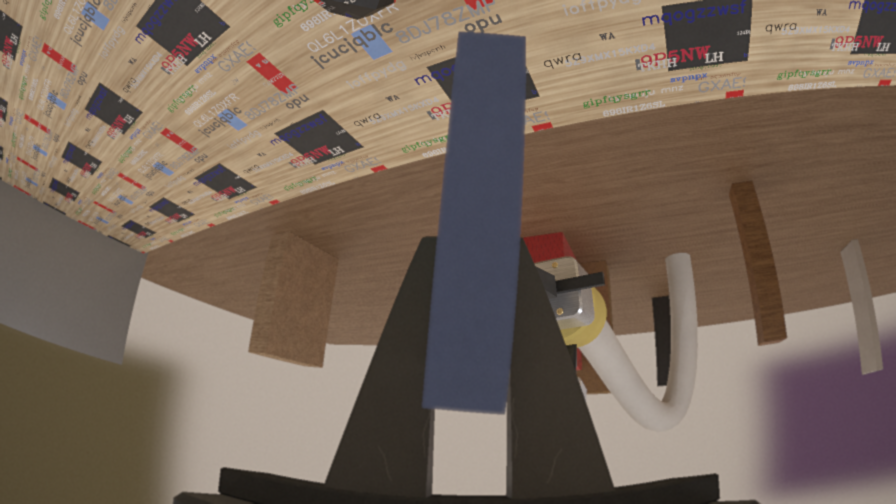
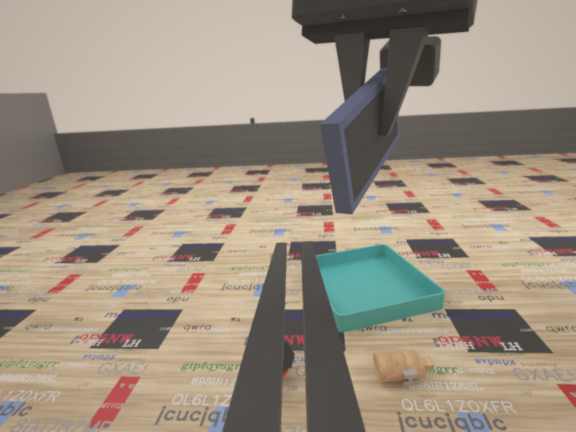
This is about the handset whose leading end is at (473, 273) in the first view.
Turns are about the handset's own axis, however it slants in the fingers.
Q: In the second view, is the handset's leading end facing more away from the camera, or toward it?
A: toward

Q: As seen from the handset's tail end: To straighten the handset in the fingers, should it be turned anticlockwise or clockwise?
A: anticlockwise

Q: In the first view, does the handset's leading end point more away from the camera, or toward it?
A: away
